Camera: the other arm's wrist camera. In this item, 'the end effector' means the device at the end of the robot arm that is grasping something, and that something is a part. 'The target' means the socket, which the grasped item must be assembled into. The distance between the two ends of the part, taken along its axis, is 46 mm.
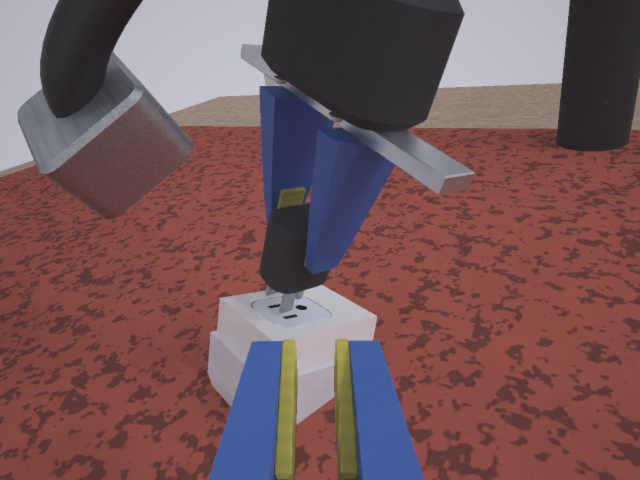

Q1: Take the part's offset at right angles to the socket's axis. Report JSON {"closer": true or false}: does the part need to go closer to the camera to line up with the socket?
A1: {"closer": false}
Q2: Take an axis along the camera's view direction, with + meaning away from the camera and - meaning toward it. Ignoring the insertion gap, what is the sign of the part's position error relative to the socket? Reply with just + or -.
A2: -
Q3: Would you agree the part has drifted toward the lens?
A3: Yes
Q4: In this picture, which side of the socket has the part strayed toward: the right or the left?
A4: It has strayed toward the left.
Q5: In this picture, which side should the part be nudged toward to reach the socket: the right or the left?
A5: It should be nudged toward the right.
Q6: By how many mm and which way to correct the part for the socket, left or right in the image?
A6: 2.5 mm right
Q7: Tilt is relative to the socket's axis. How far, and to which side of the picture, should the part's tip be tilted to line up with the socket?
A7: 5° to the right
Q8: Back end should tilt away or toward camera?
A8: away
